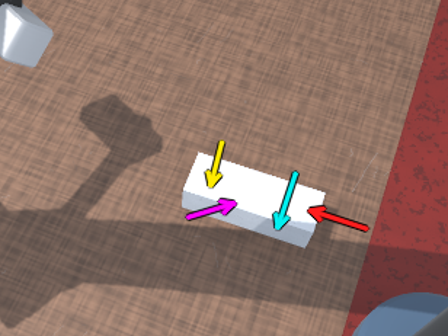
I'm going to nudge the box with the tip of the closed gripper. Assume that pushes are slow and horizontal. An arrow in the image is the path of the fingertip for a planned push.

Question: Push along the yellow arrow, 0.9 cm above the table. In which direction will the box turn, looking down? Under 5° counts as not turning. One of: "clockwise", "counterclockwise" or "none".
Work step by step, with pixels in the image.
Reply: The push goes from (221, 142) to (210, 184).
In the image, it goes mostly down.
The center of mass is at (251, 200).
The push's line passes left of the center of mass.
Pushing down, left of the center of mass, turns it counterclockwise.
Answer: counterclockwise
